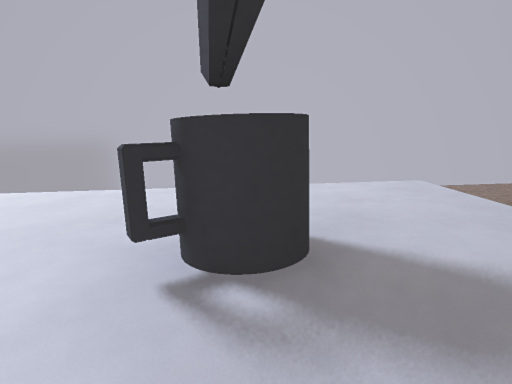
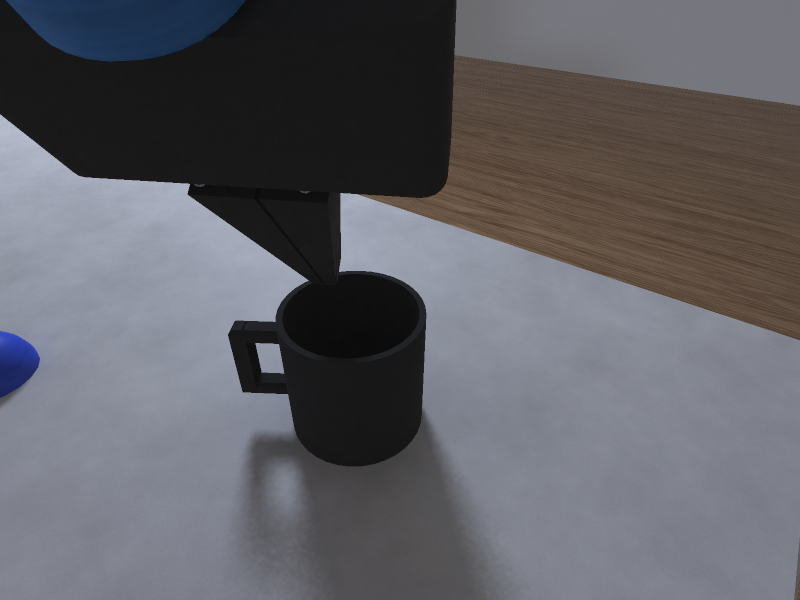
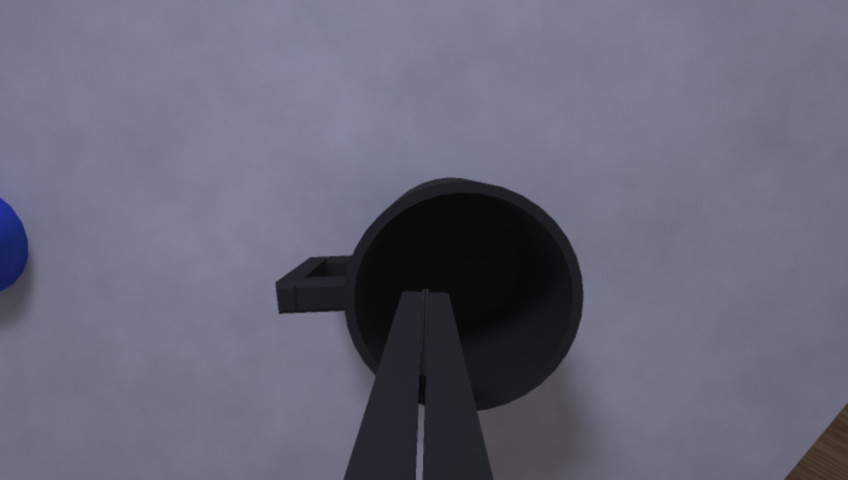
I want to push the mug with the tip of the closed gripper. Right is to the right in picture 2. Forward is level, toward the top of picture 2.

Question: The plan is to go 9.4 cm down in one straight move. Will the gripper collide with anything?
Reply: Yes
